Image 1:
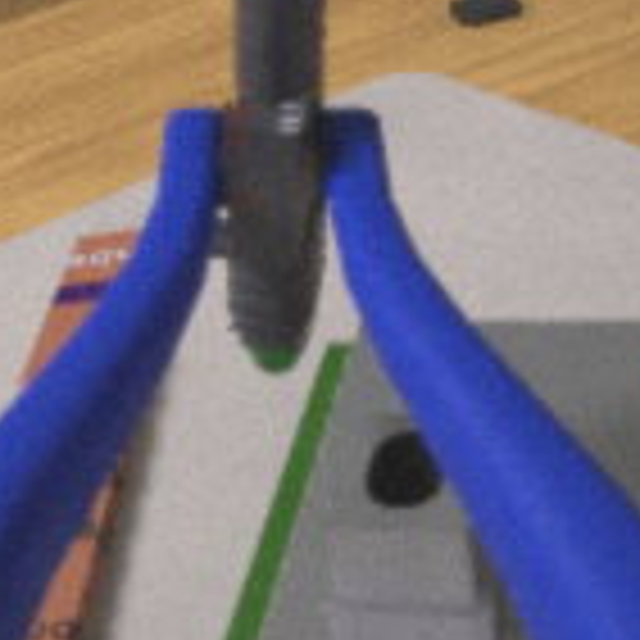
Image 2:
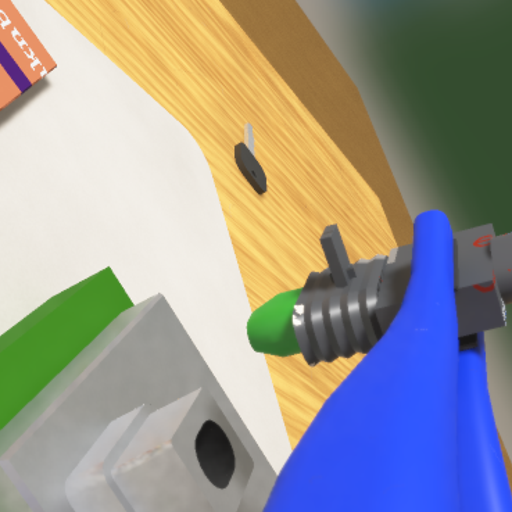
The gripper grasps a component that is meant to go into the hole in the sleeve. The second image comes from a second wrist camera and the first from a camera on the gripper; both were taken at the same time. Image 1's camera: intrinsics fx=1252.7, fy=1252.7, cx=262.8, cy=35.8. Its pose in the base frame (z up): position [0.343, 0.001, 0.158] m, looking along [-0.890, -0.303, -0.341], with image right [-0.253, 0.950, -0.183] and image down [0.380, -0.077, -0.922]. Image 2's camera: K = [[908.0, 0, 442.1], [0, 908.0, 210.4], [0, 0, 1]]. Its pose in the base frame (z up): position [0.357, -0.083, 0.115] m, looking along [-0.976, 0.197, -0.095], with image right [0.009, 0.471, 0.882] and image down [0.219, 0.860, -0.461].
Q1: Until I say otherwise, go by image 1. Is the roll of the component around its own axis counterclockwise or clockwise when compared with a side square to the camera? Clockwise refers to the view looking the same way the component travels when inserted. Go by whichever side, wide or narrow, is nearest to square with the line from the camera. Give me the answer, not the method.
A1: clockwise
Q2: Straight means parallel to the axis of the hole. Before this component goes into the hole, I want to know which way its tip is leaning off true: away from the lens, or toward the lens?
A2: Away from the lens
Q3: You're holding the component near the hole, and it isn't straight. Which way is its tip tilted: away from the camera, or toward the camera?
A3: away
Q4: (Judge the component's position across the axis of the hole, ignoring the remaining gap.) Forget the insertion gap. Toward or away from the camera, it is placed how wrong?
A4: Too far away from the camera
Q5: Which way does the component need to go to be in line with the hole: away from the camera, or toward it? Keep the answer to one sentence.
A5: It needs to go toward the camera.
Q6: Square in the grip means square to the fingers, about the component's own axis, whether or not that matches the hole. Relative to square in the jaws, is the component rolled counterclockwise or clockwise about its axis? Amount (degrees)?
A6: clockwise, 9 degrees
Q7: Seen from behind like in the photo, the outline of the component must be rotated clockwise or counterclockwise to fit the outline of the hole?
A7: clockwise
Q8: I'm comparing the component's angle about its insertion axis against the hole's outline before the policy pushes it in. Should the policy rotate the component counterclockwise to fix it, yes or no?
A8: No.
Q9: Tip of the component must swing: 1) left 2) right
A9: 2
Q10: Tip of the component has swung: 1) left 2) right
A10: 1
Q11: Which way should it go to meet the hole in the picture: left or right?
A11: Right
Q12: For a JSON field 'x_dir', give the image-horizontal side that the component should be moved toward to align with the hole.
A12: right
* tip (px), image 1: [277, 351]
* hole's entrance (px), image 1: [406, 468]
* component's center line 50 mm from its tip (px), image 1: [280, 11]
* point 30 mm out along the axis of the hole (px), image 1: [370, 270]
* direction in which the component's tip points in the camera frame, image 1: [0.00, 0.88, 0.47]
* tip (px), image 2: [256, 331]
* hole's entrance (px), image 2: [215, 453]
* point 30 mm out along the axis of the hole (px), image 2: [369, 375]
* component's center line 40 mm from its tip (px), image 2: [484, 274]
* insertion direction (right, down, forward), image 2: [-0.88, 0.46, 0.10]
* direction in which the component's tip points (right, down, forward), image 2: [-0.96, 0.25, 0.13]
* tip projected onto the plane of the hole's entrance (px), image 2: [173, 374]
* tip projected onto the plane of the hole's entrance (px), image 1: [299, 452]
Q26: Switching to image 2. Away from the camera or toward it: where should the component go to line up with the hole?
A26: Away from it
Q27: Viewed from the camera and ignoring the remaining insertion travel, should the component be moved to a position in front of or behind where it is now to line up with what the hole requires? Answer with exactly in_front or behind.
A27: behind
